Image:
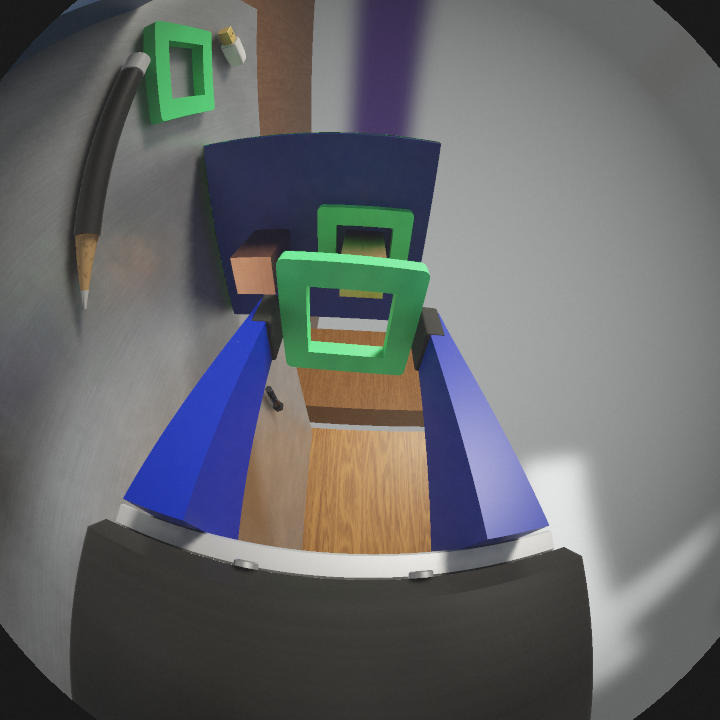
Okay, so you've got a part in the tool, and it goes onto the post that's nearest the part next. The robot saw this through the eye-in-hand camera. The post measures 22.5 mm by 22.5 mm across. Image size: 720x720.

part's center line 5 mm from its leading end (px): (348, 322)
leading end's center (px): (349, 314)
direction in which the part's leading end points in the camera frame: [0.01, -0.70, 0.72]
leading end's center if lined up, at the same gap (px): (361, 315)
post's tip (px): (362, 279)
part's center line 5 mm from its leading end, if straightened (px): (348, 322)
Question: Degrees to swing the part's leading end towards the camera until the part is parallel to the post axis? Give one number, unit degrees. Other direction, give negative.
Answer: 0
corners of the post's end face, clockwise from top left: (340, 257), (386, 260), (382, 298), (339, 296)
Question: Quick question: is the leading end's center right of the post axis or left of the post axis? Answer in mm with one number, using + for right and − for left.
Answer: -4.9
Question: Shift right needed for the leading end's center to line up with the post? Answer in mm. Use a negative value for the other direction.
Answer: 4.9
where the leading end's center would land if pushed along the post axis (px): (352, 278)
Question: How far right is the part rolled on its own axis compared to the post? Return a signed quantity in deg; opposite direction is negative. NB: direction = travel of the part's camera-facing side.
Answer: 2
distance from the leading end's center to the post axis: 4.9 mm
